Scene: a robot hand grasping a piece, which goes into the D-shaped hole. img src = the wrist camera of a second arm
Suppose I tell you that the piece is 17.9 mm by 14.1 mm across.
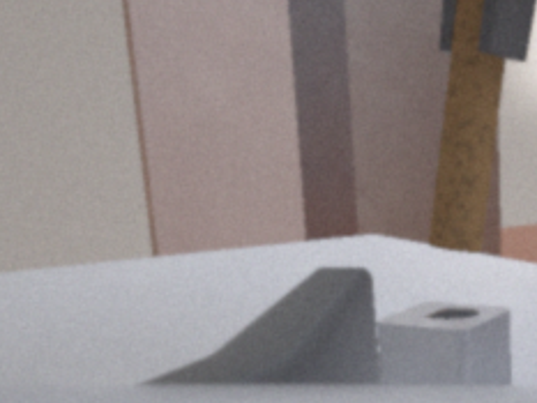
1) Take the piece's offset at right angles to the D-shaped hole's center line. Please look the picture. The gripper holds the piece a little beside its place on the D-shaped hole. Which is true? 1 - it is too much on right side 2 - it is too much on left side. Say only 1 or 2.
1

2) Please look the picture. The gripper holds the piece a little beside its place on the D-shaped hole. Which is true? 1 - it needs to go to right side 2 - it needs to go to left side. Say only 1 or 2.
2

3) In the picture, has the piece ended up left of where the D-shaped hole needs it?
No

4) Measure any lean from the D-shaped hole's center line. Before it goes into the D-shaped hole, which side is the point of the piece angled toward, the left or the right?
It's angled toward the left.

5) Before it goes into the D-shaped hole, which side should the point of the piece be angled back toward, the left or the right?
It should be angled back toward the right.

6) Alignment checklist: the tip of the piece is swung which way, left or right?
left
